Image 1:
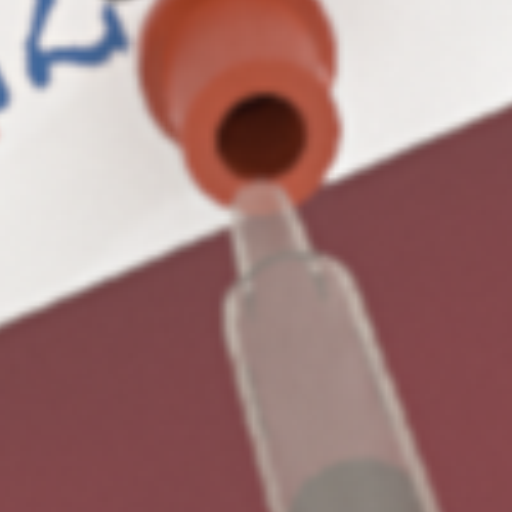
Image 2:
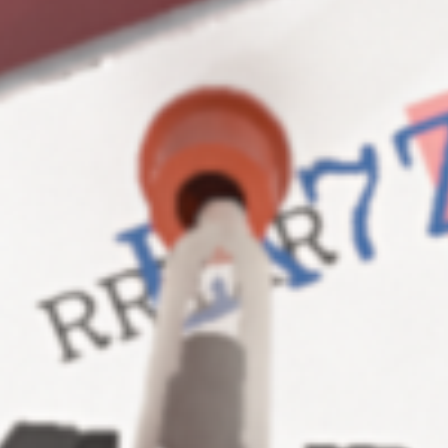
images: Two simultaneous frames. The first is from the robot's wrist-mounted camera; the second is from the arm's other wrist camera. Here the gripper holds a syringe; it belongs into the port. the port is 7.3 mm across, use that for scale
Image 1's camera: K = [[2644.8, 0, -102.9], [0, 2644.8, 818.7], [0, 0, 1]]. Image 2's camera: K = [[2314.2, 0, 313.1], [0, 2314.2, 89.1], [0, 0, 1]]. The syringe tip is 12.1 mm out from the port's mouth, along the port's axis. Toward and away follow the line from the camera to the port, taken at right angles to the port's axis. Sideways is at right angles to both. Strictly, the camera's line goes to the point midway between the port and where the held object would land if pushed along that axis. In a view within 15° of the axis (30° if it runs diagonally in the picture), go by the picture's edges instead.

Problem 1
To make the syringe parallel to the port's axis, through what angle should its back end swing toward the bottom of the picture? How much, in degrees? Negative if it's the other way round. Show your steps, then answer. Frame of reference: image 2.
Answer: Tip at x=223, y=223
50 mm back along its center line: x=207, y=391
If it were straight, that would be at x=208, y=392
The difference has a component of 0.2 px toward the top of the picture
At about 13.41 px/mm, that's 0.2 / 13.41 = 0.0 mm
Its back end leans asin(0.0 / 50) = 0° that way
Answer: 0

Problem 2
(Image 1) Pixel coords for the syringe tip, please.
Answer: x=259, y=211

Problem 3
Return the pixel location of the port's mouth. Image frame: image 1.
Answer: x=261, y=138

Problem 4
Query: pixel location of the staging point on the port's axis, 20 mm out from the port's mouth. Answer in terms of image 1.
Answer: x=293, y=236

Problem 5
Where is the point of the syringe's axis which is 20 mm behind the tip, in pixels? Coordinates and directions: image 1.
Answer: x=294, y=321

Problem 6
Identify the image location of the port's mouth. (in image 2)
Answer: x=210, y=205

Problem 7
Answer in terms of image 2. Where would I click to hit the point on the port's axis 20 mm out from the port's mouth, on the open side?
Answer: x=204, y=257

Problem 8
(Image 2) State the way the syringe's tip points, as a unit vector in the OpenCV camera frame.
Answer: [-0.02, -0.18, 0.98]

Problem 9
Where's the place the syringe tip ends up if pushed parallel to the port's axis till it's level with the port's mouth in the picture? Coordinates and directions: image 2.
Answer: x=225, y=194

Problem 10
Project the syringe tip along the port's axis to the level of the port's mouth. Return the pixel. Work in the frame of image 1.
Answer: x=242, y=153

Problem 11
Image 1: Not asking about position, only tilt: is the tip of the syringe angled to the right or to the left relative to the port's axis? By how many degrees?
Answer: 0°

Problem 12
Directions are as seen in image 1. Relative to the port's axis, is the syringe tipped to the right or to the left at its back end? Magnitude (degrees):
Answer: 0°

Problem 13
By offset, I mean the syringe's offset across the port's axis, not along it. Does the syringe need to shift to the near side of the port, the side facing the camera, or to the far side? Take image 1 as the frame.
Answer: near

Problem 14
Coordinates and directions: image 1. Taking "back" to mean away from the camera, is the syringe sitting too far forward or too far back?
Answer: too far back
